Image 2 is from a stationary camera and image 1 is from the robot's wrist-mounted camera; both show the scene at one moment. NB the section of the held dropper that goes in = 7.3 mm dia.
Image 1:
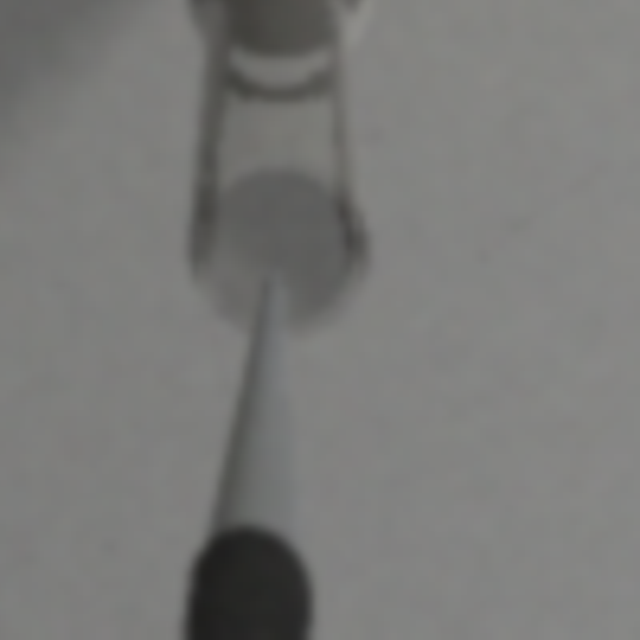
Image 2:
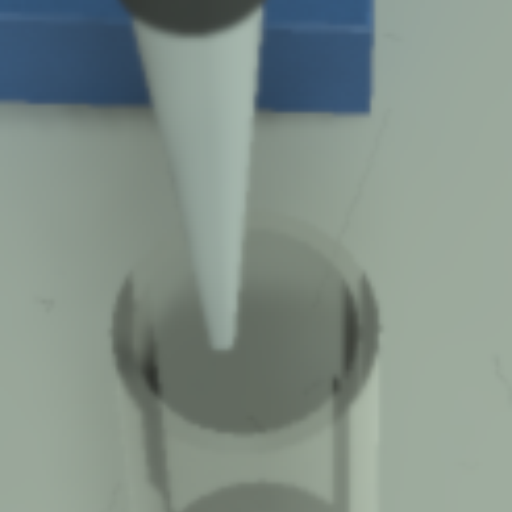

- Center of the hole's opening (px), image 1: (278, 247)
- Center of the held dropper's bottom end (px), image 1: (274, 275)
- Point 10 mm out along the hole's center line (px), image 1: (278, 315)
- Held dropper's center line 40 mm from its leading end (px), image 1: (249, 603)
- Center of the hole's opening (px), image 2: (245, 329)
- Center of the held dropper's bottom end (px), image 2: (221, 339)
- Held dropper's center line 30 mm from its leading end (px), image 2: (201, 64)
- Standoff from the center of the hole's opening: 1.2 mm
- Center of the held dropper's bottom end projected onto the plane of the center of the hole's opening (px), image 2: (222, 348)
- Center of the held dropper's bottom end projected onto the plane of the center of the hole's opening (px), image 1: (274, 268)
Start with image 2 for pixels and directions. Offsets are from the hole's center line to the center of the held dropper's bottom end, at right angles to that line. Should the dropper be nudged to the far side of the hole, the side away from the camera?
Yes
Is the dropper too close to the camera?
Yes.
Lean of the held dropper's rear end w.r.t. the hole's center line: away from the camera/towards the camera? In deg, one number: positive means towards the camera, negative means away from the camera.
-3
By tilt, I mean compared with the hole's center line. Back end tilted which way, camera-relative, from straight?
Away from the camera.
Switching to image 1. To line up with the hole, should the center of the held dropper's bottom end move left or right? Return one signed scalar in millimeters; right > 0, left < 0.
0.3
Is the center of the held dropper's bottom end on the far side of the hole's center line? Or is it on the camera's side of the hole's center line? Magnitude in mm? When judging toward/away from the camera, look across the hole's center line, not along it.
Far side, 1.9 mm
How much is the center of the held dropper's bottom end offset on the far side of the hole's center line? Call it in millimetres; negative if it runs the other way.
1.9
